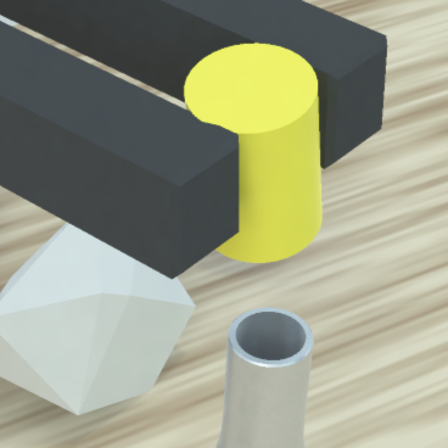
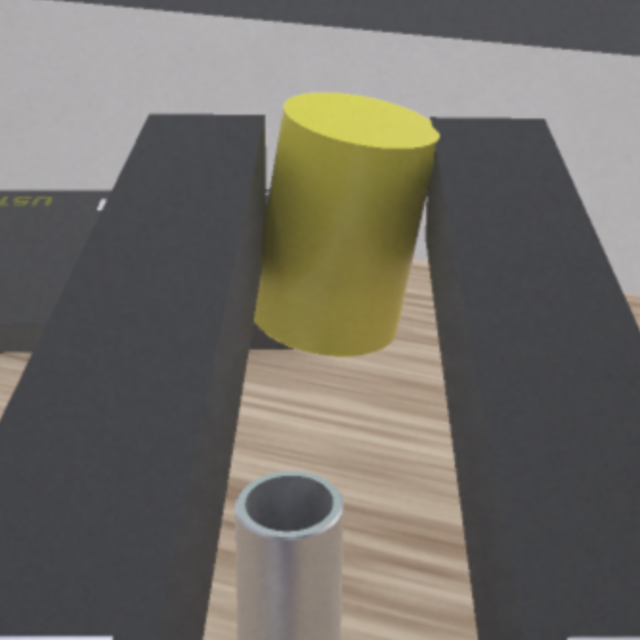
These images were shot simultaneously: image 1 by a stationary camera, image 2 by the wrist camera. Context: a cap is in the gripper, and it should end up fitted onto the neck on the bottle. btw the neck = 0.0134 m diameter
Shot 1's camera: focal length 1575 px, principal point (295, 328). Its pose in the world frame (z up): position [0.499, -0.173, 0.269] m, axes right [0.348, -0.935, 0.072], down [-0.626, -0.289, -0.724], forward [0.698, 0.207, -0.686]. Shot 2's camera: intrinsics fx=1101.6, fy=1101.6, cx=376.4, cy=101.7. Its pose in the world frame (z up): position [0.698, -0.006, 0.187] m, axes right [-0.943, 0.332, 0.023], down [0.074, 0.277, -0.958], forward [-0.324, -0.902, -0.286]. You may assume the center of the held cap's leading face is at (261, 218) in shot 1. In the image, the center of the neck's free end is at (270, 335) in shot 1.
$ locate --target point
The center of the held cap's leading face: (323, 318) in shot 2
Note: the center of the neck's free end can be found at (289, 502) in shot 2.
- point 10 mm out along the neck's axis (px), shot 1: (274, 287)
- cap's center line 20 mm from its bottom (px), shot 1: (253, 115)
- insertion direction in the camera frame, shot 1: [-0.07, 0.72, 0.69]
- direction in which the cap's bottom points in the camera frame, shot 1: [0.04, 0.64, 0.77]
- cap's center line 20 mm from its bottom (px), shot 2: (354, 159)
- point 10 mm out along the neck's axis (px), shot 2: (289, 431)
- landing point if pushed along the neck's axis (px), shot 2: (321, 505)
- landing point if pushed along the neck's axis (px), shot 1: (251, 347)
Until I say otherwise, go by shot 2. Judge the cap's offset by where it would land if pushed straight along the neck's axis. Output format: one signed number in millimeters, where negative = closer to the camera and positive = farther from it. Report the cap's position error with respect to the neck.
-0.7
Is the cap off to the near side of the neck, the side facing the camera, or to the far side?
near
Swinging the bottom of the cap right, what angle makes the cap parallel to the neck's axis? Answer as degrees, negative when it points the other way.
+9
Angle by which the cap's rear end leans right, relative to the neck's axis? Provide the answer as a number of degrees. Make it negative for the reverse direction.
+9
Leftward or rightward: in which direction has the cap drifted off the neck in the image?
Rightward
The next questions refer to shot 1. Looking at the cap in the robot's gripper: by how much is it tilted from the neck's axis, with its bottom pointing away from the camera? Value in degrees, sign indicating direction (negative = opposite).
+7
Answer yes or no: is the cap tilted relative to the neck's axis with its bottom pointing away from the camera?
yes
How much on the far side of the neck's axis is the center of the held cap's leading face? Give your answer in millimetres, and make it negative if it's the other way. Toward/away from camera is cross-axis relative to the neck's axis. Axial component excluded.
-2.9
